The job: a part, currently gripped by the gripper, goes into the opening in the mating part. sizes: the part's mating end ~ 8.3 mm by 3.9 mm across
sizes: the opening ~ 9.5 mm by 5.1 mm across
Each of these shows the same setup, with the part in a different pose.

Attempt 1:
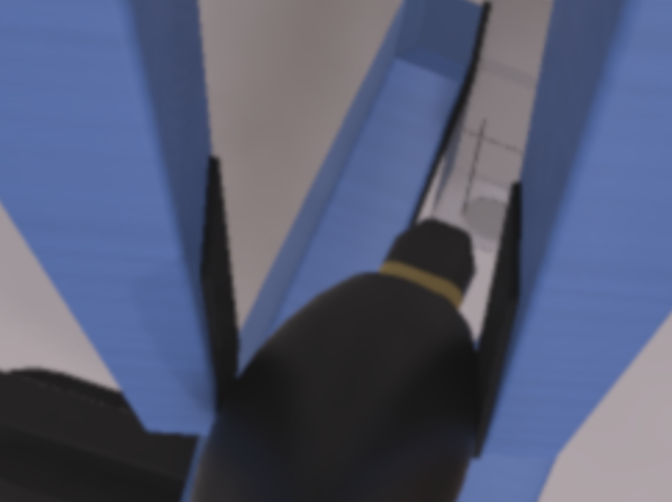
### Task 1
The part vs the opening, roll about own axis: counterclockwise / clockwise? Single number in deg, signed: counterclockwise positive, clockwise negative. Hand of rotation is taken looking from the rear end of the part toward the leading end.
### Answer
12

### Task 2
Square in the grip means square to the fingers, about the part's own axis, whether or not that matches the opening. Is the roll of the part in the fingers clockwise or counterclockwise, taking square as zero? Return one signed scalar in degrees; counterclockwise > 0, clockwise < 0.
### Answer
0

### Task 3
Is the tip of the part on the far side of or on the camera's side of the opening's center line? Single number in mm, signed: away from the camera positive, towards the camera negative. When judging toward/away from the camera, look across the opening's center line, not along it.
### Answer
-2

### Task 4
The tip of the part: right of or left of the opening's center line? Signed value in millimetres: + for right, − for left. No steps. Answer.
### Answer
-6
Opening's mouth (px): [508, 226]
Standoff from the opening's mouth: 4 mm

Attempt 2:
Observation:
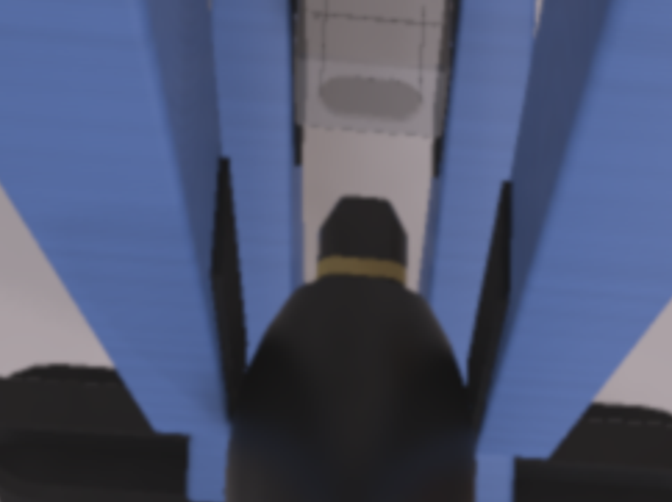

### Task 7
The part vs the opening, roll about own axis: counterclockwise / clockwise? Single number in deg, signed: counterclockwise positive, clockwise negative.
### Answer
0

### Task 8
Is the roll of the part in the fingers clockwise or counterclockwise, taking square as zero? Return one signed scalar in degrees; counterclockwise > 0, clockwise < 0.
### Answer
0

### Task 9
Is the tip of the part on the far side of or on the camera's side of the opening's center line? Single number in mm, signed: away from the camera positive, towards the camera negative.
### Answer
0

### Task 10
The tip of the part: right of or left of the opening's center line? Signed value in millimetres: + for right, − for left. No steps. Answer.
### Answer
0
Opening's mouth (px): [370, 99]
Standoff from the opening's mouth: 11 mm

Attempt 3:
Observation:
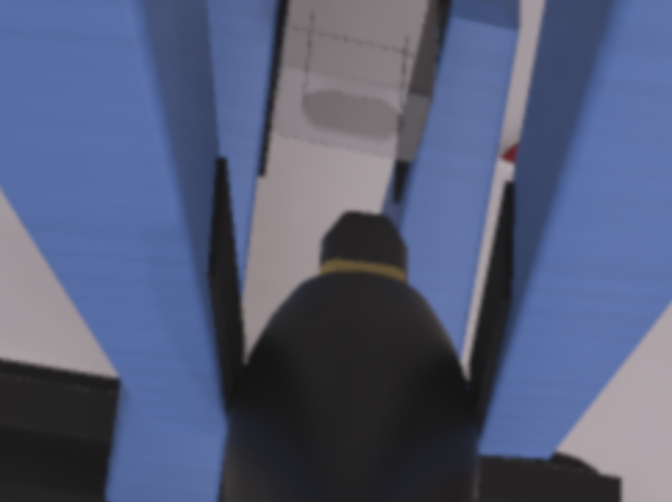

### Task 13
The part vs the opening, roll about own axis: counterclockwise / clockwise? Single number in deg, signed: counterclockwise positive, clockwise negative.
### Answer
5

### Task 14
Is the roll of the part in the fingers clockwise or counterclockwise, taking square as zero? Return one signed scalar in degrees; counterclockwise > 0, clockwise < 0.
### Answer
-3

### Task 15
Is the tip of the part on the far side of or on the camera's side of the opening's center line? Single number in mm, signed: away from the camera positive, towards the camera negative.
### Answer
1

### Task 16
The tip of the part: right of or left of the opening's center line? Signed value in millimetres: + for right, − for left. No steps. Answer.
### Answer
2
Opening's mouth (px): [351, 116]
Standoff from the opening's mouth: 10 mm

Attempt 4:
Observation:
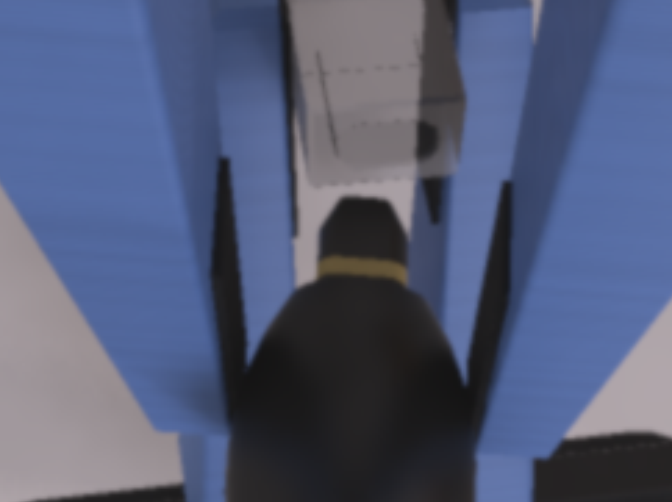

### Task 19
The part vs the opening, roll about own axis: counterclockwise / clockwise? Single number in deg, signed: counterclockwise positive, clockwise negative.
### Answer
0

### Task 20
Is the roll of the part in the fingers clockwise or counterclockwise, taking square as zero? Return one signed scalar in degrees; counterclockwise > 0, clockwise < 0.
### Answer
0

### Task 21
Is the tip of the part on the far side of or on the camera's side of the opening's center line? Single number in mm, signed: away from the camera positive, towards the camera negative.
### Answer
4

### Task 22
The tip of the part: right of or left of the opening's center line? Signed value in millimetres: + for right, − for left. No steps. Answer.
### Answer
-3
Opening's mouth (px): [386, 145]
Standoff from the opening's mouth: 3 mm

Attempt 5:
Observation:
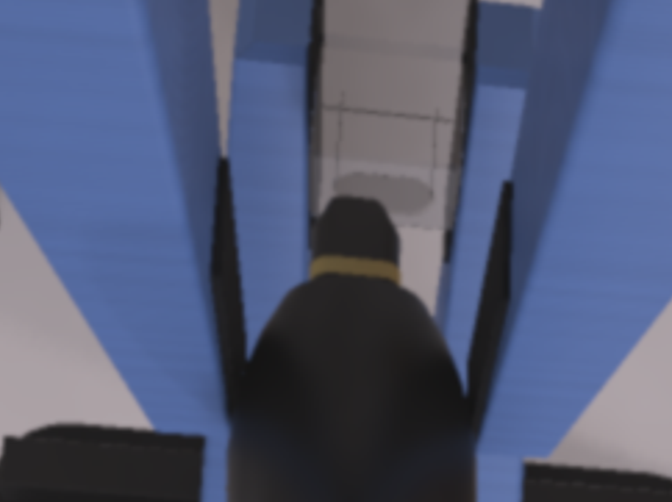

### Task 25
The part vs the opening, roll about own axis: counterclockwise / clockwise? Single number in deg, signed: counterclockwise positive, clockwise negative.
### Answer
-5

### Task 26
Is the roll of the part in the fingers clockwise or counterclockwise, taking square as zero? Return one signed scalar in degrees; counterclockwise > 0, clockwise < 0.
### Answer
-5

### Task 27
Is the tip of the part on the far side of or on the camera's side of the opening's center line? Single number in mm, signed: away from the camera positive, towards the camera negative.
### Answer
-4

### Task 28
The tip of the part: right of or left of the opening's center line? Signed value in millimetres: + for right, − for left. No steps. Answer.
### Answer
-2
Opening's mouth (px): [383, 194]
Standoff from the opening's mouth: 5 mm

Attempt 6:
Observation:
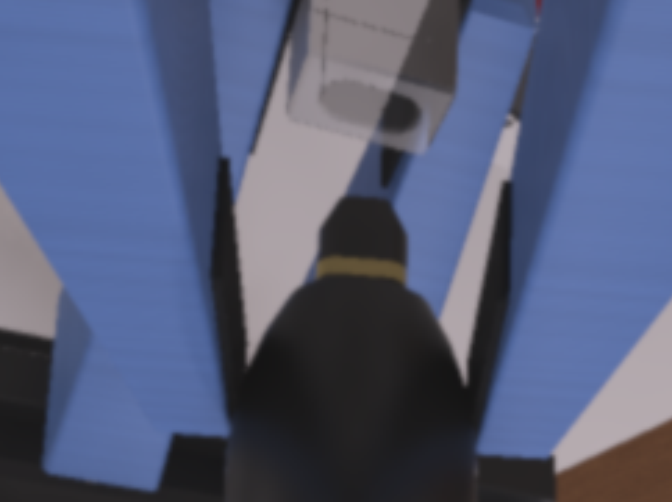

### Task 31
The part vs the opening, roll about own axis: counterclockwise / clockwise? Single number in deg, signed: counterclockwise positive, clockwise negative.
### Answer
15

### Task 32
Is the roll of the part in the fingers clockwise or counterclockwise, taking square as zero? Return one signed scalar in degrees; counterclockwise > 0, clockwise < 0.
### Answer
0

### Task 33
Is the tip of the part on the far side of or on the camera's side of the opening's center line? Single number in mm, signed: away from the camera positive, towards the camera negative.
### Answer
0

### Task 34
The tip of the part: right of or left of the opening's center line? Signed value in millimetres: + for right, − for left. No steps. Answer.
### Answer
0
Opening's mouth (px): [370, 108]
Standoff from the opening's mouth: 10 mm

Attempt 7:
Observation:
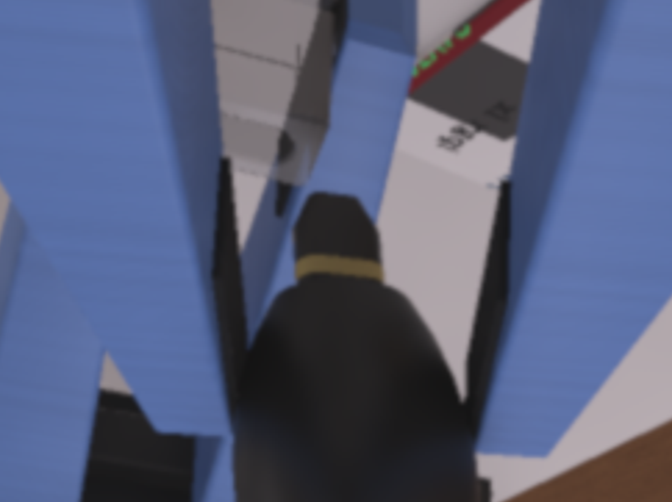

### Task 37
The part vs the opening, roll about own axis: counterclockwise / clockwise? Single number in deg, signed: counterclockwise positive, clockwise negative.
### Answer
-1

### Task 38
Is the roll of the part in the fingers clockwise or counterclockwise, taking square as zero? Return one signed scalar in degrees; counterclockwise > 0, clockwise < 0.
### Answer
-15

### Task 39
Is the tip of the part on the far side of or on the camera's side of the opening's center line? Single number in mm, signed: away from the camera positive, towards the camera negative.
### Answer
1

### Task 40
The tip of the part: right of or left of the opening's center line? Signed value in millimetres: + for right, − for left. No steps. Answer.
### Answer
9
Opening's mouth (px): [242, 140]
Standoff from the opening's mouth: 5 mm

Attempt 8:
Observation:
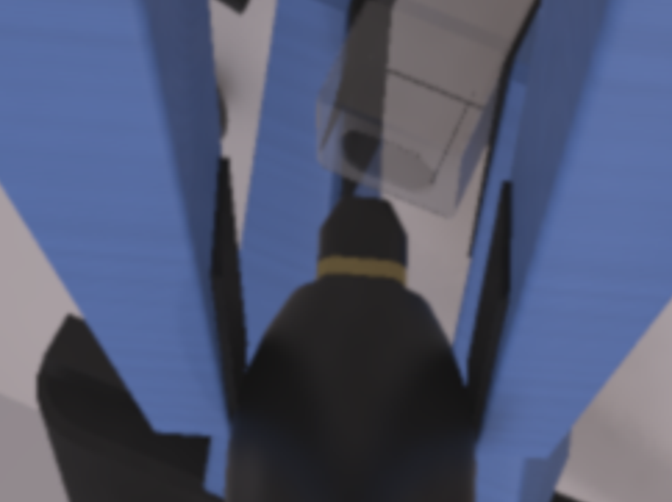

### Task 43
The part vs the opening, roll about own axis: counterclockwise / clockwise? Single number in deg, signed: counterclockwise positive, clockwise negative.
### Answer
-1

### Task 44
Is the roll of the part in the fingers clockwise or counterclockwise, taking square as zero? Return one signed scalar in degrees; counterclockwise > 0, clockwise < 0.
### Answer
0

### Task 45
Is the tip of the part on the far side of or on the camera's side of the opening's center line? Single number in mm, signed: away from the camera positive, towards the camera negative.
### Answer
0
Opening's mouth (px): [385, 162]
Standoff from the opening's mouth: 5 mm
